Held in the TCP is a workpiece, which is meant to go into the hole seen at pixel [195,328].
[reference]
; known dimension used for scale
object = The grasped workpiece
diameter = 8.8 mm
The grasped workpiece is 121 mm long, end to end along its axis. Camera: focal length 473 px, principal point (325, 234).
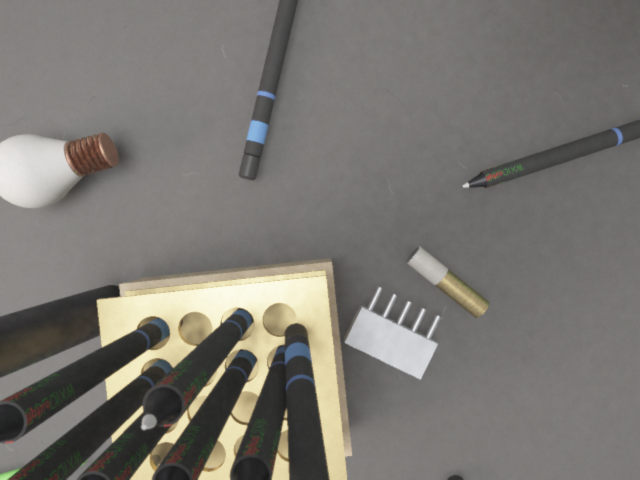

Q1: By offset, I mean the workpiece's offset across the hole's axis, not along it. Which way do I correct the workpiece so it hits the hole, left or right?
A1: left
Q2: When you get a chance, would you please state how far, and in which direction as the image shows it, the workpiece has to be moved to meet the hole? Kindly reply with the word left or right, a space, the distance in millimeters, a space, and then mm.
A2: left 38.7 mm
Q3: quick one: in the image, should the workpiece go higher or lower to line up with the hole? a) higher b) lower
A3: a
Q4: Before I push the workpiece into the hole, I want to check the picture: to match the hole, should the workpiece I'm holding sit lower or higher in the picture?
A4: higher
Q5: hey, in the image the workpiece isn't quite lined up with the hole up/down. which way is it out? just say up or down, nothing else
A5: down
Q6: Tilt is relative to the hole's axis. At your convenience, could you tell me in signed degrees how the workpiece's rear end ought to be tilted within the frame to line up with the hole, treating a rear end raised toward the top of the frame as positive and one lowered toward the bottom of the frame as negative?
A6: +11°
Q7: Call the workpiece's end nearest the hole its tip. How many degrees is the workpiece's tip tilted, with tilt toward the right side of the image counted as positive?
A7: -5°
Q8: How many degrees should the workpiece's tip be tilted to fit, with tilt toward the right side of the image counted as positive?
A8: 5°
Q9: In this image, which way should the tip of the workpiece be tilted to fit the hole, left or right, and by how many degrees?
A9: Right, 5 degrees
